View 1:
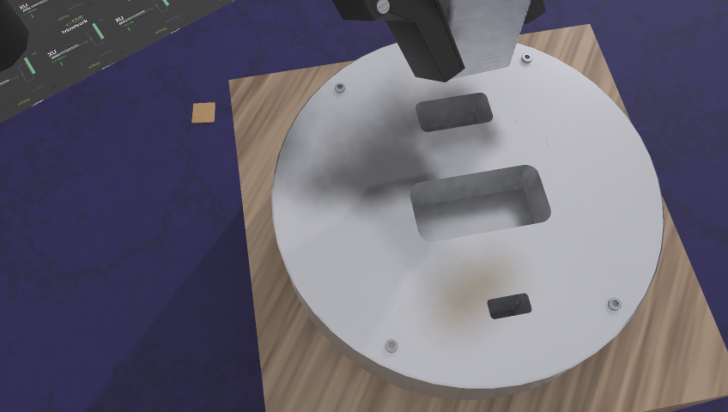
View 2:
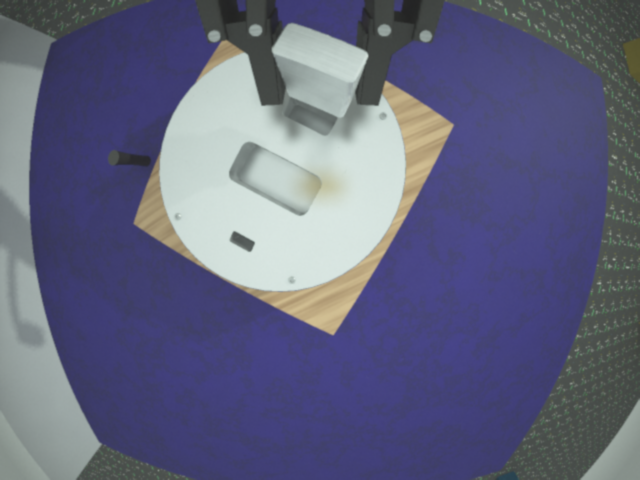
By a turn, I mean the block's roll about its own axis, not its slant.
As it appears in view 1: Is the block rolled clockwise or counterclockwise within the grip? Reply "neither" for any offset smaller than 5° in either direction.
clockwise
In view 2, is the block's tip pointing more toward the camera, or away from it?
away
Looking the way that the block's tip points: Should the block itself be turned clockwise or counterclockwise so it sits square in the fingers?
counterclockwise
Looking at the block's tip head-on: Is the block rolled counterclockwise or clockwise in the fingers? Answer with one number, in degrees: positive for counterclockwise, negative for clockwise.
25
